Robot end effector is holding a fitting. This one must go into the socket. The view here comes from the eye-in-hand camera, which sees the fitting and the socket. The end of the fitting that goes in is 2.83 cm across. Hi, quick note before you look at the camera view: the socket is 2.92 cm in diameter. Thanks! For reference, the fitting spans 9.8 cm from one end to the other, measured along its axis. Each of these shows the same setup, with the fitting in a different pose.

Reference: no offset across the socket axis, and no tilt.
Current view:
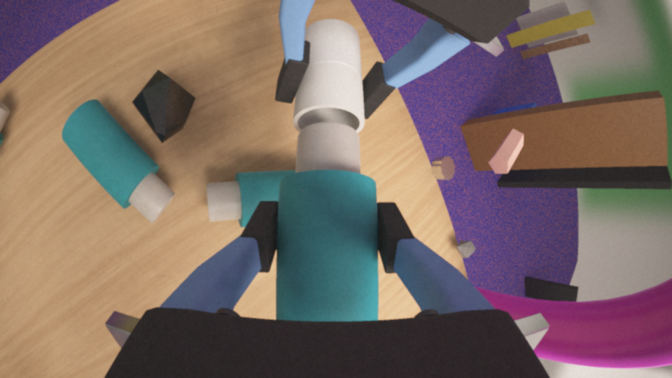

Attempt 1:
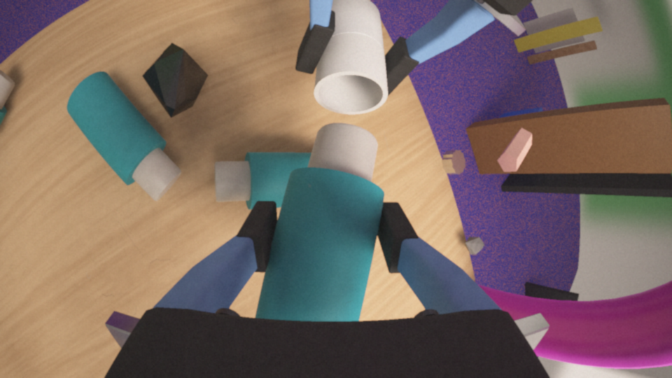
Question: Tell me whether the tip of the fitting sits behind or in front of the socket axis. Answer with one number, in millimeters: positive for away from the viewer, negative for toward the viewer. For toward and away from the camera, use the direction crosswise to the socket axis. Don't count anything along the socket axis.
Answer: 10.0
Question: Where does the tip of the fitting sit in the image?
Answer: (347, 138)
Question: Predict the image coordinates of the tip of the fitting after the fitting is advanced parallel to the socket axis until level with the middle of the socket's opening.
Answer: (348, 107)

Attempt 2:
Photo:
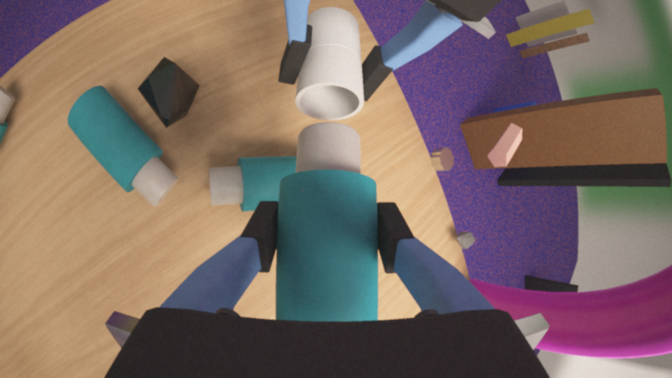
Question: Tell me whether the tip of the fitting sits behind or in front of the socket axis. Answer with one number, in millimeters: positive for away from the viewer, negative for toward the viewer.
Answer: -0.1
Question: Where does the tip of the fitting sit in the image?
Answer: (328, 136)
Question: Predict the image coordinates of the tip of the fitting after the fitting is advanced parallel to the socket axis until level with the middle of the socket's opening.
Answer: (329, 103)

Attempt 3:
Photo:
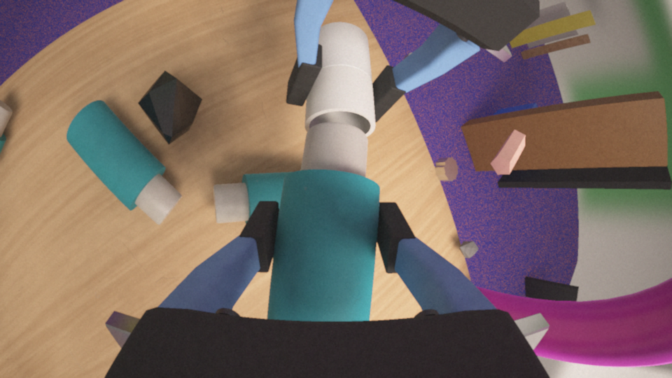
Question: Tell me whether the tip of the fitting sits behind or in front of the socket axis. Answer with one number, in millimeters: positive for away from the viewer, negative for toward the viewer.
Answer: -1.7
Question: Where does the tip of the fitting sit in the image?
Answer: (337, 136)
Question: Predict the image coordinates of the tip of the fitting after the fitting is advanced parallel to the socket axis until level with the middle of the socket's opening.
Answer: (337, 125)

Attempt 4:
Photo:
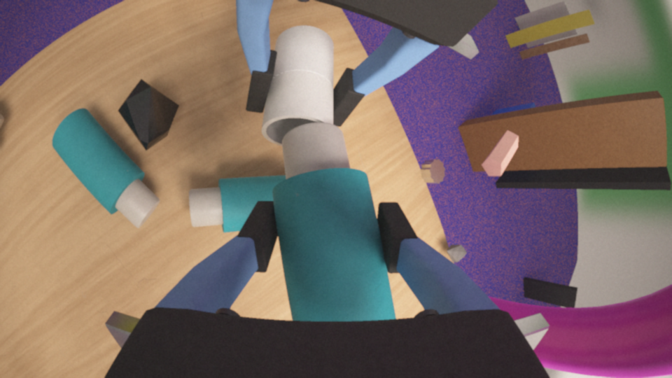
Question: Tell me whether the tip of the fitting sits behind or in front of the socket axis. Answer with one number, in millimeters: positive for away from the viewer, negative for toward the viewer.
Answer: -1.6
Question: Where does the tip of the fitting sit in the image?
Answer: (312, 137)
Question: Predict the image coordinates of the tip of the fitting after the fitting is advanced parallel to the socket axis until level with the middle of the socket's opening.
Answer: (312, 132)

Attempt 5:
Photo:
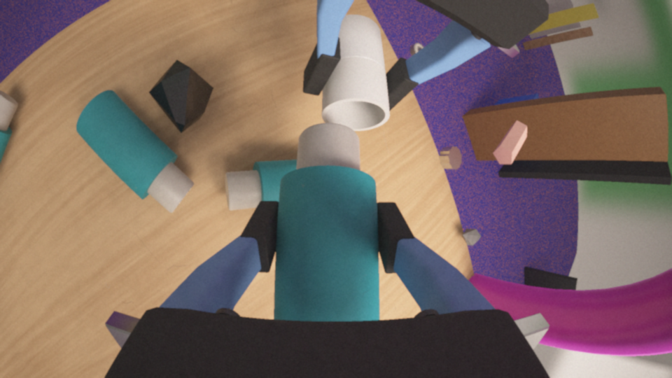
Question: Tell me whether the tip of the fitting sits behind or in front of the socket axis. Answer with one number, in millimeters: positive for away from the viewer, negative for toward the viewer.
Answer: -1.4
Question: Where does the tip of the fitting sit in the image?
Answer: (328, 138)
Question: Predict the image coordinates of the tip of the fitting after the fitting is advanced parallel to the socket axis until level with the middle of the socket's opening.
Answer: (329, 115)

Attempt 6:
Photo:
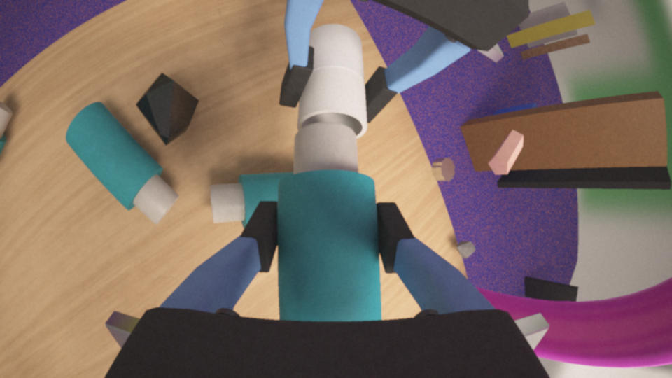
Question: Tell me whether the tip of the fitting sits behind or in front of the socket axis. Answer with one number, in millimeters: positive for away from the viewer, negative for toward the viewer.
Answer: -3.3
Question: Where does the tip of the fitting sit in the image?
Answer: (325, 136)
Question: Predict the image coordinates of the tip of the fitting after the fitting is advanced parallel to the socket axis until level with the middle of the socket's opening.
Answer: (325, 125)

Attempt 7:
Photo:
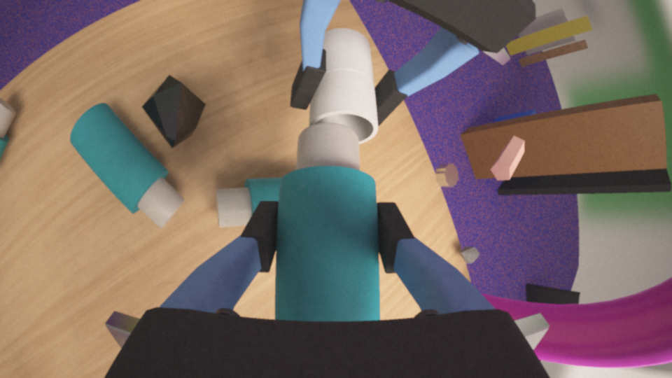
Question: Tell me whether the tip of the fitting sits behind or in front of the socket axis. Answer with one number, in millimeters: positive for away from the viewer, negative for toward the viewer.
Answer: -1.4
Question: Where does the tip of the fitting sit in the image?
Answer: (328, 138)
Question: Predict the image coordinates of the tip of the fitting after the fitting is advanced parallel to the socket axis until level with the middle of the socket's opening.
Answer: (328, 129)
